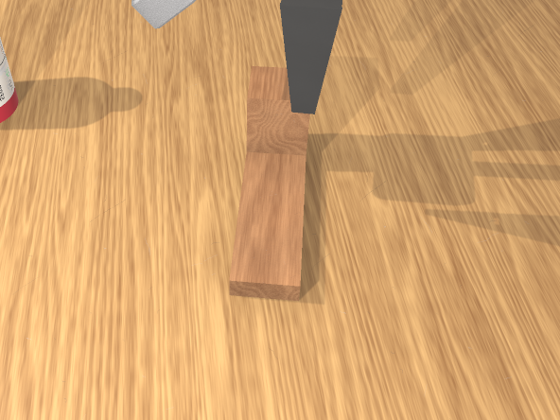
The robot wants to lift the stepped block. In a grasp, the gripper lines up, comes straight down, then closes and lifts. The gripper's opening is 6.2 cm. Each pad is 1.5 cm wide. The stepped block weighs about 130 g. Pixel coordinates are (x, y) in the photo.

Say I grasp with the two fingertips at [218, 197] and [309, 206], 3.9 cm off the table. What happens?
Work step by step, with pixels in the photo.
Way in: clear.
Between the pads: nothing. They close 2.3 cm short of it.
Answer: The fingers miss it, and close on air.
